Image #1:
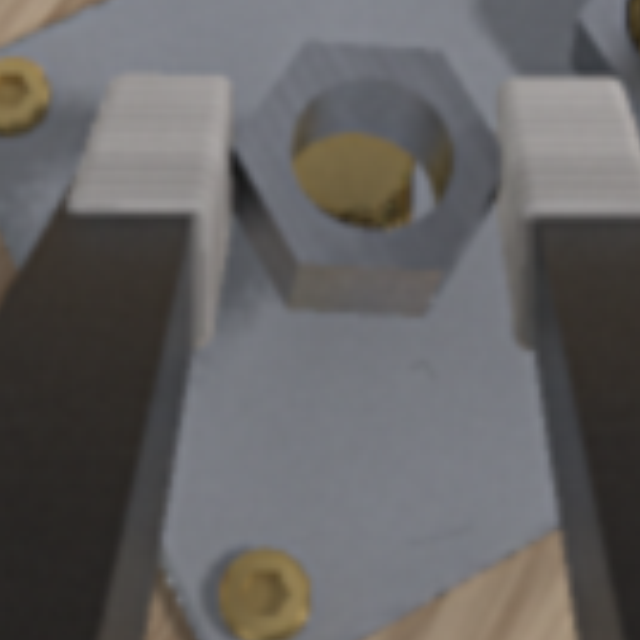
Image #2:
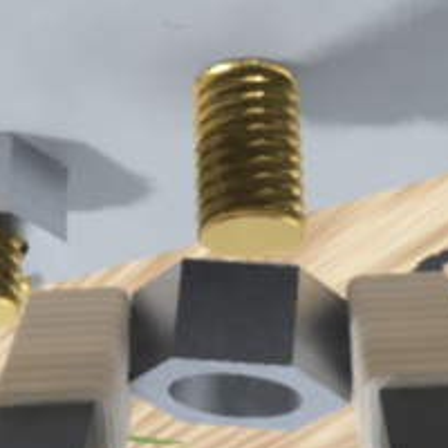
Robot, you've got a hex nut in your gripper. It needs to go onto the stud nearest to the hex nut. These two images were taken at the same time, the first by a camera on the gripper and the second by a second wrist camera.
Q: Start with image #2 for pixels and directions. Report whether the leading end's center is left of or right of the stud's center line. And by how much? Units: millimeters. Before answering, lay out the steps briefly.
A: Leading end at [244, 297], stud at [251, 238]
Gap along the axis ≈ 8.8 mm
Pushed straight on, it lands at [240, 199]
Its miss has a component of 9.5 px left
Scale that way ≈ 11.52 px/mm
Offset = 9.5 / 11.52 = 0.8 mm
Answer: left, 0.8 mm
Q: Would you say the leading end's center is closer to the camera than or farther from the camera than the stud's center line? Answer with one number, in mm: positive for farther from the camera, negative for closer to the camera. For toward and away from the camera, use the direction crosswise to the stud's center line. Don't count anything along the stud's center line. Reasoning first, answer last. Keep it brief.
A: Image #2: leading end at [244, 297], stud at [251, 238]
Image #1: leading end at [357, 204], stud at [348, 151]
Let g be the gap along the axis, d the offset away from image #2's camera, and s the offset to the right in image #2
s ≈ -0.8 mm
In image #2 it looks 4.8 mm out along the axis: 0.92 g + 0.4 d = 4.8
In image #1 it looks -3.7 mm out along the axis: 0.43 g + 0.9 d + 0.03 s = -3.7
Solving: g = 8.8 mm, d = -8.3 mm
Answer: -8.3
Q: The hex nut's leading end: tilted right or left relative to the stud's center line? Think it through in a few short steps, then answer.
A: Leading end at [244, 297]
10 mm back along its center line: [233, 414]
If it were straight, that would be at [248, 414]
The difference has a component of 14.9 px left
At about 12.57 px/mm, that's 14.9 / 12.57 = 1.2 mm
Its tail end leans asin(1.2 / 10) = 7° that way, so its leading end points right
Answer: right
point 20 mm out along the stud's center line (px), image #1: [348, 22]
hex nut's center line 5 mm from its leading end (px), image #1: [366, 174]
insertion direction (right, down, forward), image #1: [-0.01, 0.56, 0.83]
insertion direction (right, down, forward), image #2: [-0.04, -0.87, 0.49]
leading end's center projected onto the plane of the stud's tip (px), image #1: [357, 254]
